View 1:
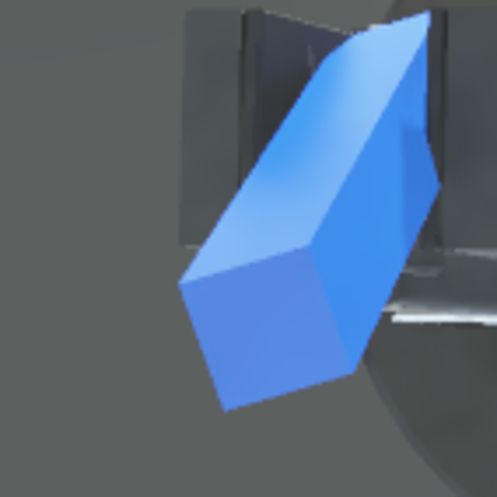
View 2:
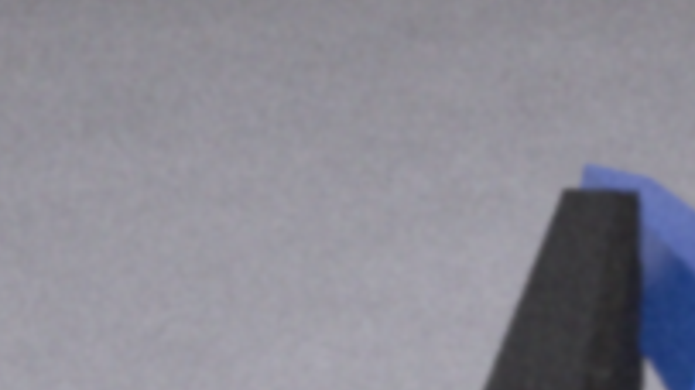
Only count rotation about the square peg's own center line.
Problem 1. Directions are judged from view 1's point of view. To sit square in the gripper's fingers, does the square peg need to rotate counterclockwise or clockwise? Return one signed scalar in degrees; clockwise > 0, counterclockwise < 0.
14
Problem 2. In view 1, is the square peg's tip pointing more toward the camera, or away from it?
toward
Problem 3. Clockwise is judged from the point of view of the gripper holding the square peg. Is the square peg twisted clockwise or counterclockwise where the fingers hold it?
clockwise
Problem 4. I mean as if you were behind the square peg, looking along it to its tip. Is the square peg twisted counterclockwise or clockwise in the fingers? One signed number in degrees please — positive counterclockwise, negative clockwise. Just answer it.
-14
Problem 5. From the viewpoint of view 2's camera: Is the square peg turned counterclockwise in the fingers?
no
